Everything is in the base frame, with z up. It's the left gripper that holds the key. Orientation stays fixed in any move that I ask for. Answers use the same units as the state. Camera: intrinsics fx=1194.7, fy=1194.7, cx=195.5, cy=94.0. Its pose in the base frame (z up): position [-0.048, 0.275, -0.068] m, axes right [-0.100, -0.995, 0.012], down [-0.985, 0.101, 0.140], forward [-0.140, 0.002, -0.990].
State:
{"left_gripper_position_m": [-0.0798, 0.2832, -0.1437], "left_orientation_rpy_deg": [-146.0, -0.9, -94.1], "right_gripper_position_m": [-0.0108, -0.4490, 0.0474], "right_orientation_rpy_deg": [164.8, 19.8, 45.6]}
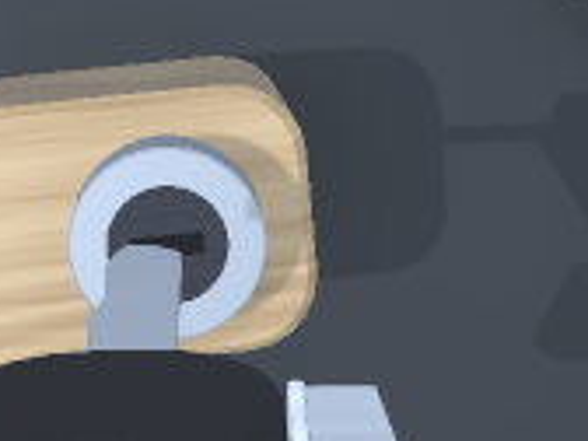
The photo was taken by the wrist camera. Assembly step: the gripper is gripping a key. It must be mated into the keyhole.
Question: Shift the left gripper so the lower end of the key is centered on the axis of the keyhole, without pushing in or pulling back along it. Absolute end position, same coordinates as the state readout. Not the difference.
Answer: [-0.0840, 0.2809, -0.1437]
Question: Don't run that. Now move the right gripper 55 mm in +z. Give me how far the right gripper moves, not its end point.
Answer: [0.0000, 0.0000, 0.0550]
